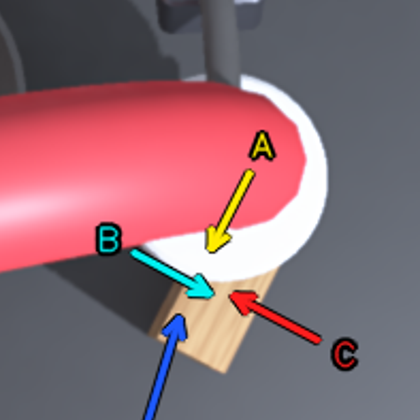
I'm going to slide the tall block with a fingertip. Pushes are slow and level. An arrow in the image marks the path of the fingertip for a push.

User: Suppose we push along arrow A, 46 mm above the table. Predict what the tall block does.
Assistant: It slides, and turns counterclockwise by about 20° (seen from above).
